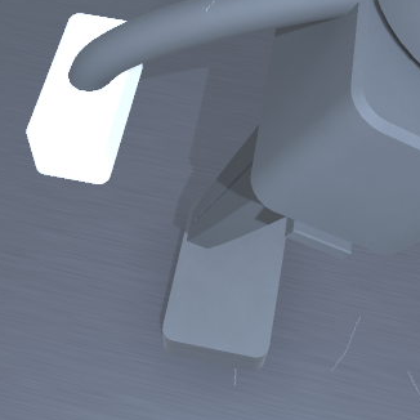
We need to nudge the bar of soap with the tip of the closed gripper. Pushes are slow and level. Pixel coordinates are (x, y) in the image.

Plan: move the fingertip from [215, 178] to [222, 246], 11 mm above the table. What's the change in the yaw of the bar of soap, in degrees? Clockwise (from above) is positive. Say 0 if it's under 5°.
0
